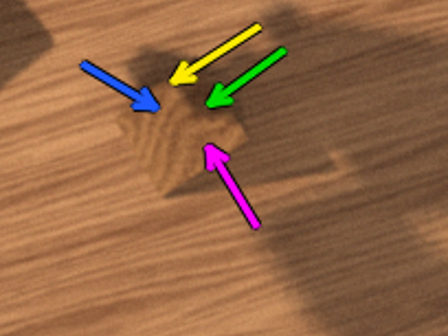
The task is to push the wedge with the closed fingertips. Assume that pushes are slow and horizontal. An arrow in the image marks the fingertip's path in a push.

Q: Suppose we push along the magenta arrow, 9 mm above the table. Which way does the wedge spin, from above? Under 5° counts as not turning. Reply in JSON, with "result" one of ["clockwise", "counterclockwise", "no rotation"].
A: {"result": "no rotation"}

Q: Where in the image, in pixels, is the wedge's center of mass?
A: [192, 120]

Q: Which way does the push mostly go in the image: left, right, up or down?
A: up
